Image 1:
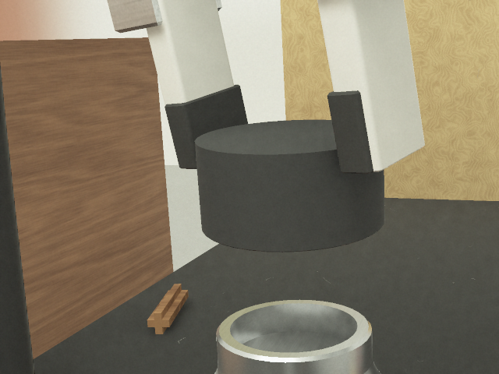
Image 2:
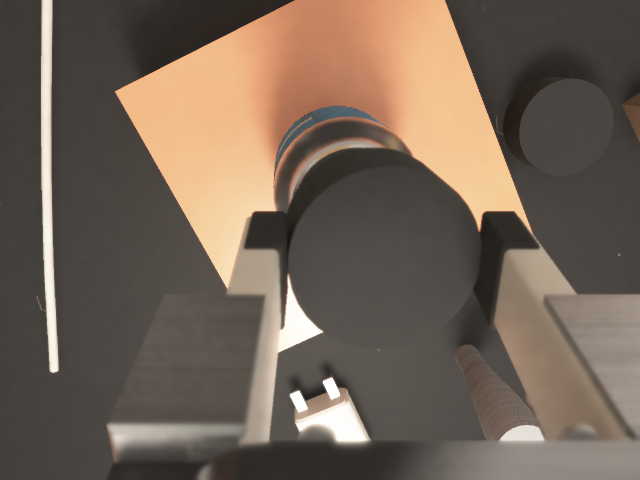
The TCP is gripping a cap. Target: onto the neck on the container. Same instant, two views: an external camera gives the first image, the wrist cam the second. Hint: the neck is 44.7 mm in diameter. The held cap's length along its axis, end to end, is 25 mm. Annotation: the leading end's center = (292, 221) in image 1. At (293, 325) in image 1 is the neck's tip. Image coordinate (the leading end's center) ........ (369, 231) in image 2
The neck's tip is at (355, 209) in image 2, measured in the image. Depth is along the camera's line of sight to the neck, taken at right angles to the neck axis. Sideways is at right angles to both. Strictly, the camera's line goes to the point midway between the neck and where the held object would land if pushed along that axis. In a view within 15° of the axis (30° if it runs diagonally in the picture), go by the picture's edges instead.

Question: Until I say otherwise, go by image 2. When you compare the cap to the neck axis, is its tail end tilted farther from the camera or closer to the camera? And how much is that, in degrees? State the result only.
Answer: 3° farther
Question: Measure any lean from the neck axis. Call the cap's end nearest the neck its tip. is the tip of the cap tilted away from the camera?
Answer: no
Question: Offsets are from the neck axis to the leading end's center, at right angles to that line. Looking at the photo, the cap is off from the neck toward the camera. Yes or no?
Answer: Yes
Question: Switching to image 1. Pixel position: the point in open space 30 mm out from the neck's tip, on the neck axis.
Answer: (288, 225)
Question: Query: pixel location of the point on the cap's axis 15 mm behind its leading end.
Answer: (289, 169)
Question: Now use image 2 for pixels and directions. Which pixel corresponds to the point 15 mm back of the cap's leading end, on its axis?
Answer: (378, 249)
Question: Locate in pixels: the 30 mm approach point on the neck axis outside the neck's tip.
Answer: (367, 234)
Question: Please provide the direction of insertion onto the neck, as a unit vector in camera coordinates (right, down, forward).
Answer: [-0.06, -0.30, 0.95]
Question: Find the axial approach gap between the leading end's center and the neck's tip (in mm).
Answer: 31
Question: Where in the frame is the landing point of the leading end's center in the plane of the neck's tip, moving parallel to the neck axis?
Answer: (357, 206)
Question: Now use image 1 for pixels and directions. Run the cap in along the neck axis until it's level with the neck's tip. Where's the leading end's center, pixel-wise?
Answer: (297, 325)
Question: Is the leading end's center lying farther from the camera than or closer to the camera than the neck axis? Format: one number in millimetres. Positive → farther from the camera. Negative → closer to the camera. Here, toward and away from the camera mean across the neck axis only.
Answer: 0
